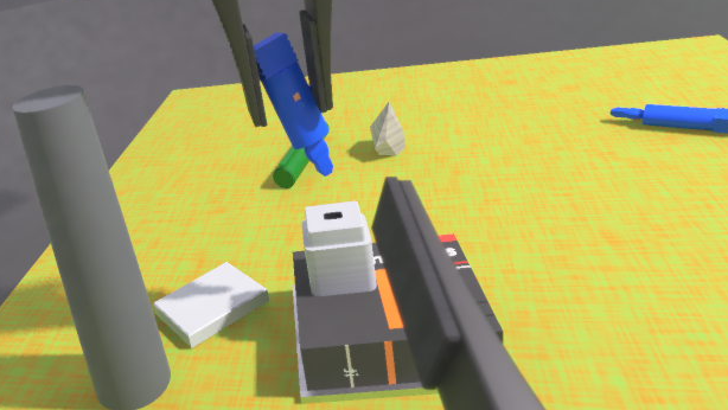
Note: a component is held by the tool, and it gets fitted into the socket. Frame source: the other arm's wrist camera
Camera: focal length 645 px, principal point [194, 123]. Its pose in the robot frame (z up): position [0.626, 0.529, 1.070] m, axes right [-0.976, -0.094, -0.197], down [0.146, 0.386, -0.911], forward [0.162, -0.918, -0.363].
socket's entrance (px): [332, 215]
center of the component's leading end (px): [327, 173]
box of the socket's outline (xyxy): [323, 211, 342, 219]
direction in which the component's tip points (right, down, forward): [0.45, 0.85, 0.29]
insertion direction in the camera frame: [0.20, 0.91, 0.36]
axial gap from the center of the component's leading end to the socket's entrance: 12.1 mm
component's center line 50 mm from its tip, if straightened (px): [310, 48]
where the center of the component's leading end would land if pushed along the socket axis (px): [331, 201]
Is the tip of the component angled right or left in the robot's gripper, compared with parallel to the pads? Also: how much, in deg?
right, 14°
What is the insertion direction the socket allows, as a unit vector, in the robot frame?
[0.00, 0.00, -1.00]
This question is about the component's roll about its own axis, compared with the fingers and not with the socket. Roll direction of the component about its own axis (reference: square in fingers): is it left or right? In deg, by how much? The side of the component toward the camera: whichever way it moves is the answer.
Can't tell exactly from this view: probably between 9° left and 25° right. A closer look or another angle would help.
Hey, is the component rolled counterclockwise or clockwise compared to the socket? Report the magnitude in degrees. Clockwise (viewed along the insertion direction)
Hard to tell from this view: somewhere between 2° counterclockwise and 36° counterclockwise. I'd look again from closer, or from another side.
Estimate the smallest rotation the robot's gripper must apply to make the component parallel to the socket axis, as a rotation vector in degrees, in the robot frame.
[-1, -16, 0]
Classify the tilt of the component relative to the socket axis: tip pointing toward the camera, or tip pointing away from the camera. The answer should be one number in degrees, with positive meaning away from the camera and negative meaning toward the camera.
-1
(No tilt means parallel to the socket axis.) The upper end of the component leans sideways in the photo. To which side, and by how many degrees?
Left, 16°
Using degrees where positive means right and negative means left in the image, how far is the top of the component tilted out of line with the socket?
-16°
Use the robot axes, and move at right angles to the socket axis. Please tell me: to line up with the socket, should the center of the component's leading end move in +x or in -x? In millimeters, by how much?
+x, 0.5 mm
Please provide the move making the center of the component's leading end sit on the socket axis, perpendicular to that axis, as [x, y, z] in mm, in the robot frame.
[0.5, 10.4, 0.0]
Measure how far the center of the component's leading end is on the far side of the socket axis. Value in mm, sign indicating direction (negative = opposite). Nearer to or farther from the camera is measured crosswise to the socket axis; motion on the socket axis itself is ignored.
10.5
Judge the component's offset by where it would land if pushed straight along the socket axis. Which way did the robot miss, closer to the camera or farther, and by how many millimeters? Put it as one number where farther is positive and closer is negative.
+10.5 mm
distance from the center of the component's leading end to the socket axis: 10.5 mm
